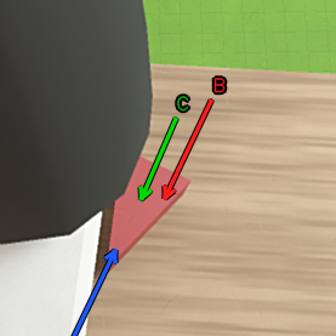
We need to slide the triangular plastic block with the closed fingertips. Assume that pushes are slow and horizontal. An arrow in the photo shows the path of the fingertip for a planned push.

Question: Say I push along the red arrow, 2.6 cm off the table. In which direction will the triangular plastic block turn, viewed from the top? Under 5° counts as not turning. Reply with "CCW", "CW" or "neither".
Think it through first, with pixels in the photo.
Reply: The push goes from [211, 100] to [165, 197].
In the photo, it goes mostly down.
The center of mass is at [137, 205].
The push's line passes right of the center of mass.
Pushing down, right of the center of mass, turns it clockwise.
Answer: CW
